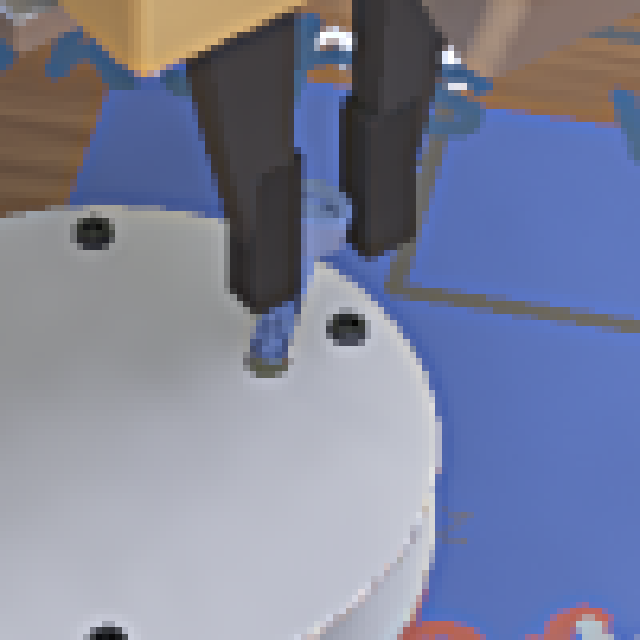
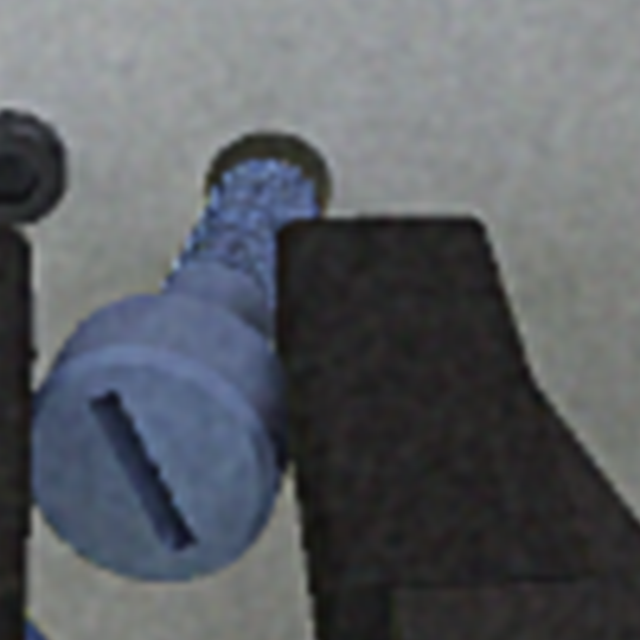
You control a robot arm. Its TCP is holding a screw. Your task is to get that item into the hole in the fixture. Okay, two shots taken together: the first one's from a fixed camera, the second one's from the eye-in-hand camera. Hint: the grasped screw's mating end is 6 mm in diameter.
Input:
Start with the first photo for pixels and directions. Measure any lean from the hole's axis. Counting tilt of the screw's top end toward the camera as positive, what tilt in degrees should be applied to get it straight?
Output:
4°
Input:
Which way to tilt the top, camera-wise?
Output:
Toward the camera.
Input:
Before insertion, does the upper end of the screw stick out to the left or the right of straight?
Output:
right
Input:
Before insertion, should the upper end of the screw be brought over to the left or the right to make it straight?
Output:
left
